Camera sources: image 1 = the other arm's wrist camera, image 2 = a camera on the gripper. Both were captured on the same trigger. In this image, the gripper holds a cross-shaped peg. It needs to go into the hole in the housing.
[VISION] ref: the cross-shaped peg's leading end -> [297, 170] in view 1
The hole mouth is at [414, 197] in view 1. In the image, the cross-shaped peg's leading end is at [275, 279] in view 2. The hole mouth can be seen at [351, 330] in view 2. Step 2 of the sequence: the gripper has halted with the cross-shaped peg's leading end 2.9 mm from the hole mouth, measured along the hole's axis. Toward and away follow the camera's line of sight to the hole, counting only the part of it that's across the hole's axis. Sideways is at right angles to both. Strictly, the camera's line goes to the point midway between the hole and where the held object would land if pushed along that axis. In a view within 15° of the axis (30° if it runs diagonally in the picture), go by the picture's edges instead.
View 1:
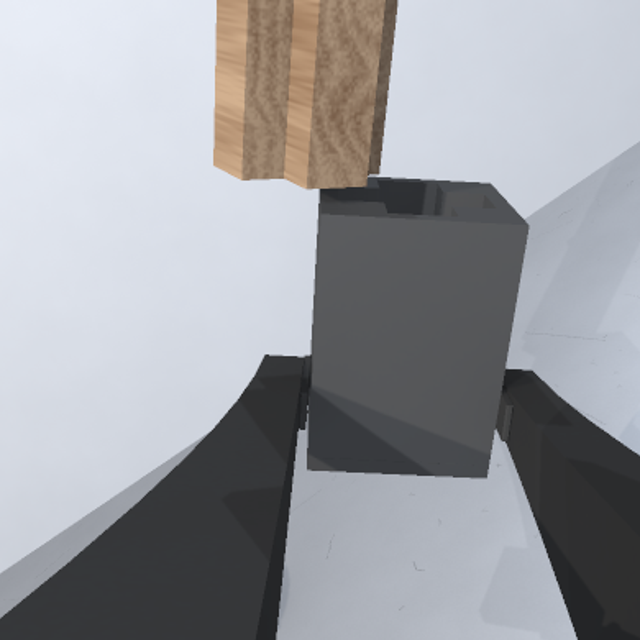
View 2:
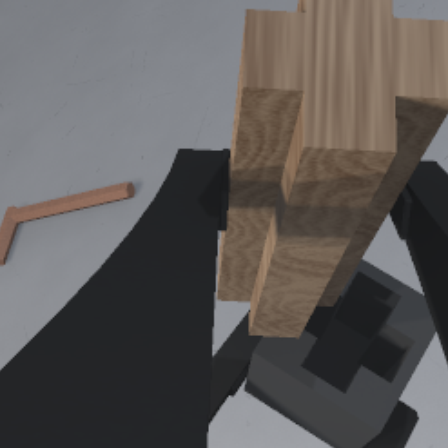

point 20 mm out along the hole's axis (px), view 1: [430, 44]
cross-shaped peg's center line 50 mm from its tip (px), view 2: [308, 179]
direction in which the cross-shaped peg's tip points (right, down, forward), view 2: [-0.03, 0.37, 0.93]
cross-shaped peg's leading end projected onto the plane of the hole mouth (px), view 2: [274, 284]
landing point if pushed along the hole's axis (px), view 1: [296, 190]
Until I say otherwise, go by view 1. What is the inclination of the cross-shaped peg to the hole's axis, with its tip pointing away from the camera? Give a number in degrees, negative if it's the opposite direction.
0.6
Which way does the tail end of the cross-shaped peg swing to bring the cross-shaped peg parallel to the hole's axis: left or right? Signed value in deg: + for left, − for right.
1.3
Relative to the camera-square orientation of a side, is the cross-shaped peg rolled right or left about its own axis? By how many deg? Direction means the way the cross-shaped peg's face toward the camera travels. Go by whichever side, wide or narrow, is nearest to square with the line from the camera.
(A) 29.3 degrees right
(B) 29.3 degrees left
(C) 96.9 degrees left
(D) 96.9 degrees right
A
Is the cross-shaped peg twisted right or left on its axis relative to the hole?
right
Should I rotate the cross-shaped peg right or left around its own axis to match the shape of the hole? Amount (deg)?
left, 29.8 degrees
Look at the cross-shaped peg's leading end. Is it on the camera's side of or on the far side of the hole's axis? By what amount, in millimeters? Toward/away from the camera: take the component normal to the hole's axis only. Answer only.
camera's side, 1 mm
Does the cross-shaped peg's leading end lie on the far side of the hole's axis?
no
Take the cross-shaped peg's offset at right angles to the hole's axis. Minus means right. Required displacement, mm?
-17 mm
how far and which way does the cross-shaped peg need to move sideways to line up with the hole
17 mm right
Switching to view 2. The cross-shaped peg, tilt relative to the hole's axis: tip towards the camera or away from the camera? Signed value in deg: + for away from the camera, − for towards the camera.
0.9
